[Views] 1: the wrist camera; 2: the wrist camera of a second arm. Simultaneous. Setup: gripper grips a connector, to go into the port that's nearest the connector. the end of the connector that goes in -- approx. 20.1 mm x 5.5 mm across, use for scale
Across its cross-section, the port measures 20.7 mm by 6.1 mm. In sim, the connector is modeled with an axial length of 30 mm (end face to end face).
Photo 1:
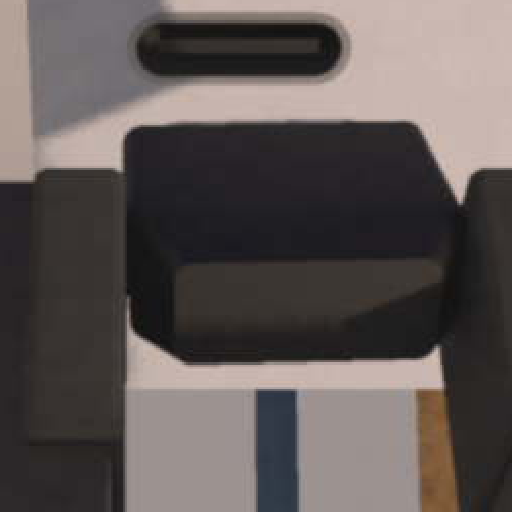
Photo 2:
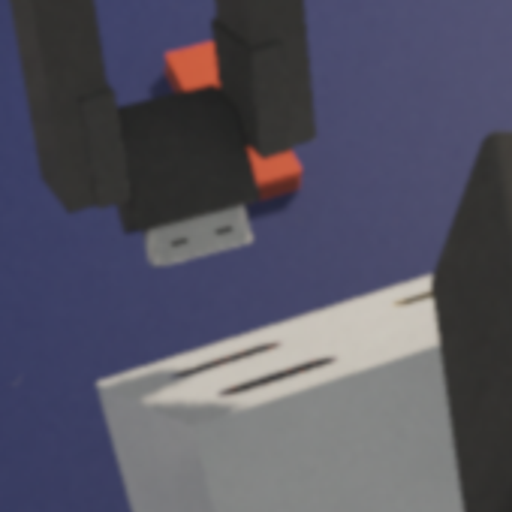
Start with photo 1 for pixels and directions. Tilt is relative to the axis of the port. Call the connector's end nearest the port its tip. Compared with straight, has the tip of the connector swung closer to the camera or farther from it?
farther
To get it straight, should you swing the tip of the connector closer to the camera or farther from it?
closer
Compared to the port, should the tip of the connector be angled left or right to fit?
Right.
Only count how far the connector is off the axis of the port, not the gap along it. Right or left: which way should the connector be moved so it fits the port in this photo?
left
